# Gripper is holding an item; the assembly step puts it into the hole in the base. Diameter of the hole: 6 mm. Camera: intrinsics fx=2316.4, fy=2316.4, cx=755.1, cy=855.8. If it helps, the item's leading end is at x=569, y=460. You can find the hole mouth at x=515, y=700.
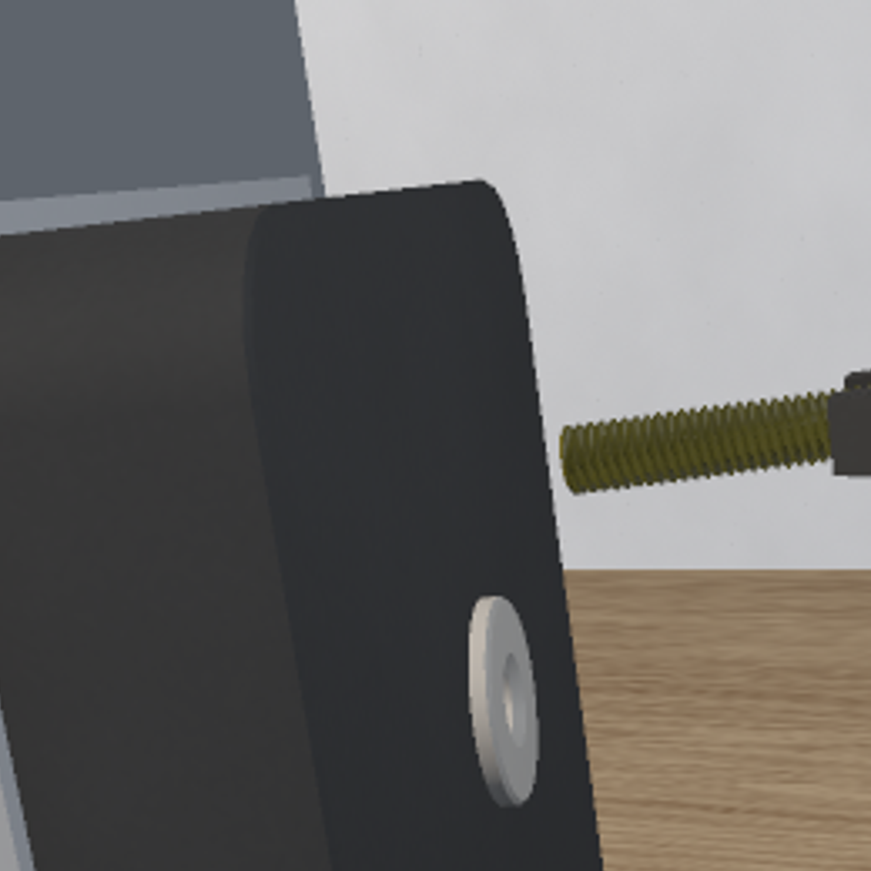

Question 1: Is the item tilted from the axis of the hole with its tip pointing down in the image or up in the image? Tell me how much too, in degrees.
down, 1°
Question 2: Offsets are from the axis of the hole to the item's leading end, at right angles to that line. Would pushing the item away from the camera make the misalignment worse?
No
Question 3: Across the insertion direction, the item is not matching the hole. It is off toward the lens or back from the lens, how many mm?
Toward the lens, 30 mm.
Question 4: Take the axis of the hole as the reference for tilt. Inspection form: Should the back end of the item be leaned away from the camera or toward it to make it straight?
The back end should be leaned 5° away from the camera.
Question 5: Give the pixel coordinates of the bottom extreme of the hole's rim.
x=518, y=736
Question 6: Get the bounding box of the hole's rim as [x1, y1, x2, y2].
[506, 665, 523, 736]
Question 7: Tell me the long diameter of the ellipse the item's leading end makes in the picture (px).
71 px
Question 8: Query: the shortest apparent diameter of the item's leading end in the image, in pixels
19 px
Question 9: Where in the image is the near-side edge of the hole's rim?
x=507, y=703
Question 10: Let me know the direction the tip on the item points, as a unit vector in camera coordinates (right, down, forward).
[-0.97, 0.09, 0.21]
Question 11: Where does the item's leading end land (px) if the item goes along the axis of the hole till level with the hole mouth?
x=398, y=477
